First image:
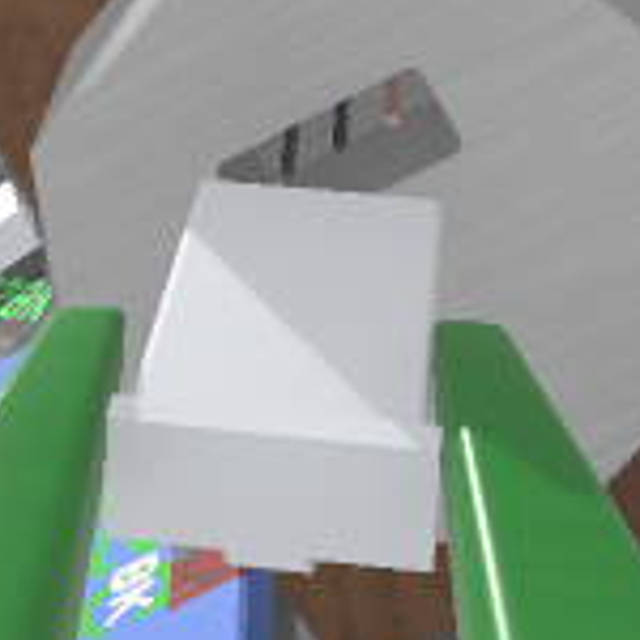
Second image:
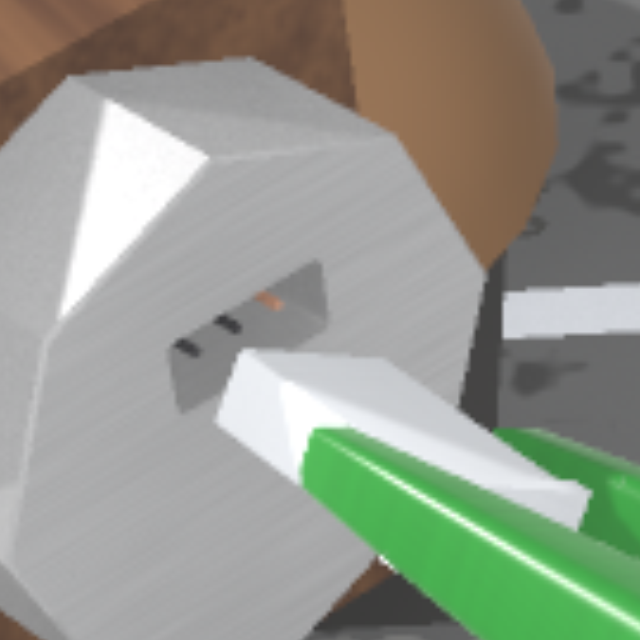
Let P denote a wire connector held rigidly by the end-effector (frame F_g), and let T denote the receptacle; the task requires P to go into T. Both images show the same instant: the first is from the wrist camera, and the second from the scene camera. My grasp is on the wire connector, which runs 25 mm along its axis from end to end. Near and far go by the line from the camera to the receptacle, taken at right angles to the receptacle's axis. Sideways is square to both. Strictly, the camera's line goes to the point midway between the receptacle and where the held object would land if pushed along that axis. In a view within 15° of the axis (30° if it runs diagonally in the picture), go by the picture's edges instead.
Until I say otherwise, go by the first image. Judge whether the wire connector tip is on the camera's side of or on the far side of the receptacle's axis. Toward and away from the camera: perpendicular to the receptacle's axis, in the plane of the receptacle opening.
Far side
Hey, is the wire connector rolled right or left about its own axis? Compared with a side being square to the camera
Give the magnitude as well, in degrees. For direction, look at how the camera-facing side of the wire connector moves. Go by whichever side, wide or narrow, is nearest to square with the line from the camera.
8° left
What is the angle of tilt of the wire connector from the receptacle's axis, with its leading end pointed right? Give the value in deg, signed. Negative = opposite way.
+4
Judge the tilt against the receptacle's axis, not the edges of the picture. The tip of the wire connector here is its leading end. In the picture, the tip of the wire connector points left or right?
right
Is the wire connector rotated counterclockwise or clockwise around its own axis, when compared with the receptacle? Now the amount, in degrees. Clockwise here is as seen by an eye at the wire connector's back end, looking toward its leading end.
32° clockwise
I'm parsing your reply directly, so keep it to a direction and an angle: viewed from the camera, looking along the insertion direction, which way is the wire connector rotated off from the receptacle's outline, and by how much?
clockwise 32°
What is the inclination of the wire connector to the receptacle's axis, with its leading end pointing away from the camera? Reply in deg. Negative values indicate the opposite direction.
-2
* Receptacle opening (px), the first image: (338, 157)
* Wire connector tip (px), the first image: (318, 234)
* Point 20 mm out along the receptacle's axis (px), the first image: (329, 321)
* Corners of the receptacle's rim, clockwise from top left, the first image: (212, 166), (416, 63), (466, 148), (263, 249)
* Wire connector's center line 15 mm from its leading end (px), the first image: (291, 378)
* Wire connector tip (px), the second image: (300, 390)
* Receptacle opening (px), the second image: (249, 336)
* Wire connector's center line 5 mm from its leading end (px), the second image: (337, 417)
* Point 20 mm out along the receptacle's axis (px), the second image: (414, 437)
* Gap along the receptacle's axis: 8.0 mm
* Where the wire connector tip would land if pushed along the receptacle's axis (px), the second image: (235, 350)
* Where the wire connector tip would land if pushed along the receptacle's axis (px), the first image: (323, 174)
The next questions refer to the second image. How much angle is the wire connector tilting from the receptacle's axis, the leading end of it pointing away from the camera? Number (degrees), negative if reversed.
+3
